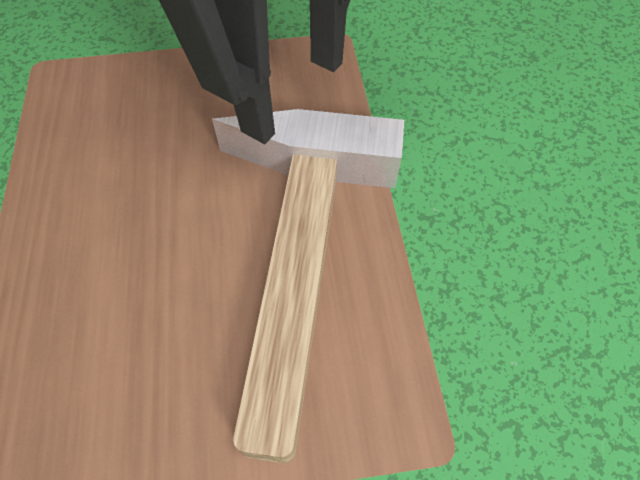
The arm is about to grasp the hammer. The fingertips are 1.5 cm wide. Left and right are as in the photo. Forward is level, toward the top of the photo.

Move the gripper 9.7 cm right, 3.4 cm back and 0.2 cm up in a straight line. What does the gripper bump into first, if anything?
Nothing
